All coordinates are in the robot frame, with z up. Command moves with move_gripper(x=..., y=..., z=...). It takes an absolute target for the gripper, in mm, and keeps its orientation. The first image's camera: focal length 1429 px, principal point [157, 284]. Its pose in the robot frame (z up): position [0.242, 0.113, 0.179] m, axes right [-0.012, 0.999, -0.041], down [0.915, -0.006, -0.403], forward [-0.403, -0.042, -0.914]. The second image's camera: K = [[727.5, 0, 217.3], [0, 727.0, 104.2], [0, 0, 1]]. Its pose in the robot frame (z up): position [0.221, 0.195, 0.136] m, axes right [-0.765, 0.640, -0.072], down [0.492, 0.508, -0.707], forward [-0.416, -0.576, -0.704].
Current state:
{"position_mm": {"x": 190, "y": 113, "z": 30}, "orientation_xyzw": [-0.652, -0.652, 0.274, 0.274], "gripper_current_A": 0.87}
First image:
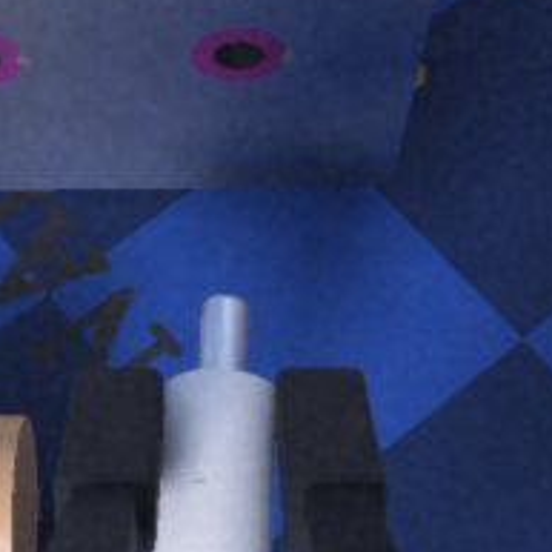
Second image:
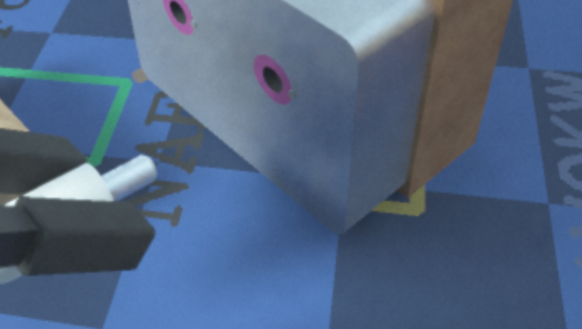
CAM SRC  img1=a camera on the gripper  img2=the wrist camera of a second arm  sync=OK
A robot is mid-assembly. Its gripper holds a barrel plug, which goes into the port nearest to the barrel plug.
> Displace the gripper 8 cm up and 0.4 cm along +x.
move_gripper(x=194, y=113, z=110)
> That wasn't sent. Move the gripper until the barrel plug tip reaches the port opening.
move_gripper(x=160, y=115, z=34)
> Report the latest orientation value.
[-0.652, -0.652, 0.274, 0.274]
